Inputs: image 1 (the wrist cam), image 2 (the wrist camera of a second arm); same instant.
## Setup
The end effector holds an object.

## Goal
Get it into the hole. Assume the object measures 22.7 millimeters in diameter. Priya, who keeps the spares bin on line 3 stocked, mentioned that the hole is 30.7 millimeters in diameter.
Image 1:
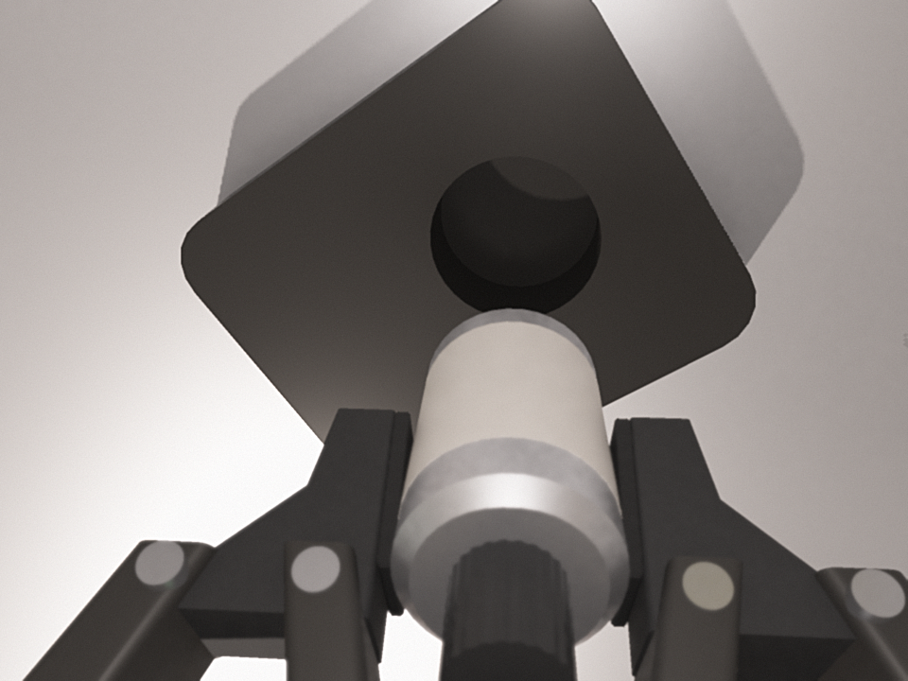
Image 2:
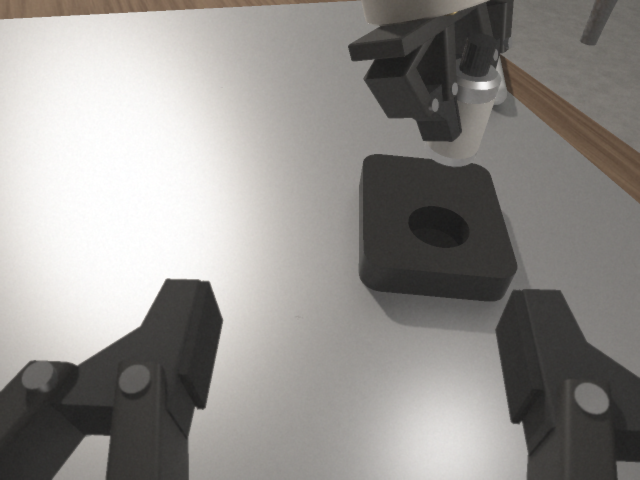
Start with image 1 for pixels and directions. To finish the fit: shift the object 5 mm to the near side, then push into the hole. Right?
No. Tilt the object's tail end 2° left, pivoting on its leading end. Then make that move, and guide it straight in.
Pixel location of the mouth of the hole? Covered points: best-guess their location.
[514, 241]
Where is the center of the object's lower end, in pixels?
[511, 378]
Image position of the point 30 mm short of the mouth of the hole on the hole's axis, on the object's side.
[505, 310]
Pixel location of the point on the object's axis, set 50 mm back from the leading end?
[507, 665]
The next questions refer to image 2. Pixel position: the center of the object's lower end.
[448, 154]
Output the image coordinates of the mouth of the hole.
[438, 226]
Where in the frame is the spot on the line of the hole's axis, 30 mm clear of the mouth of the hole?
[453, 178]
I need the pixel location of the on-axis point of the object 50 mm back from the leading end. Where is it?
[480, 47]
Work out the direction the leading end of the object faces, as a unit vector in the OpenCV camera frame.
[-0.06, 0.69, 0.72]
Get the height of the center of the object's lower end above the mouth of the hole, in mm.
42 mm
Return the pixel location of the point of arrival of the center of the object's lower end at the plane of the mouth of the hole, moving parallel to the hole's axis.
[428, 223]
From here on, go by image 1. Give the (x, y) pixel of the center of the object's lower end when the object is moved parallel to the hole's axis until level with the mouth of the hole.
[522, 267]
